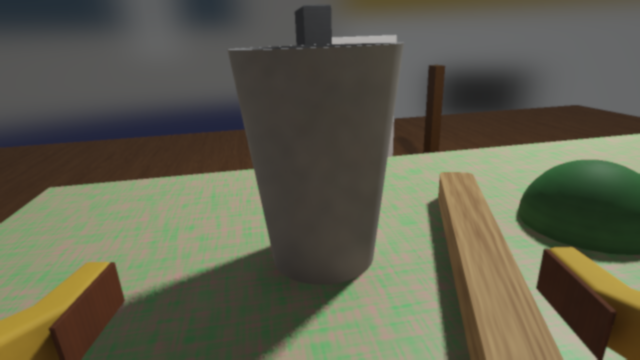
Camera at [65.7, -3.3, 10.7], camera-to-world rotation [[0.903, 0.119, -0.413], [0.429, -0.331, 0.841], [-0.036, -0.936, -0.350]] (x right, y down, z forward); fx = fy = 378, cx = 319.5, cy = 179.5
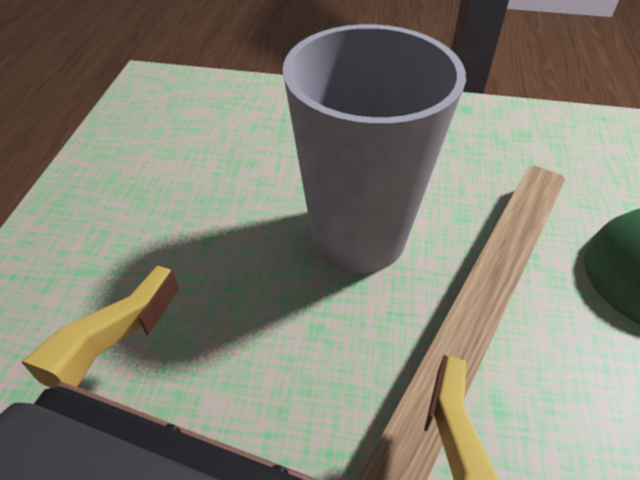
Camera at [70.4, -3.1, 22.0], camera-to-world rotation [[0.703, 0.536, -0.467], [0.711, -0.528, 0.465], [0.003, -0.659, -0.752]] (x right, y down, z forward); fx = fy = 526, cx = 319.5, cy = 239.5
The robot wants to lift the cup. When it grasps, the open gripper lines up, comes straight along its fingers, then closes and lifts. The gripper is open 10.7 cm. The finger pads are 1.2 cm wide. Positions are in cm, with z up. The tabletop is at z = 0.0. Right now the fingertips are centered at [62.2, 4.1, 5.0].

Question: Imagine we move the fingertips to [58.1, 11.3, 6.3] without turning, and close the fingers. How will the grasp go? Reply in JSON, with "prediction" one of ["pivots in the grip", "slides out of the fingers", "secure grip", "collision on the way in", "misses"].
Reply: {"prediction": "secure grip"}
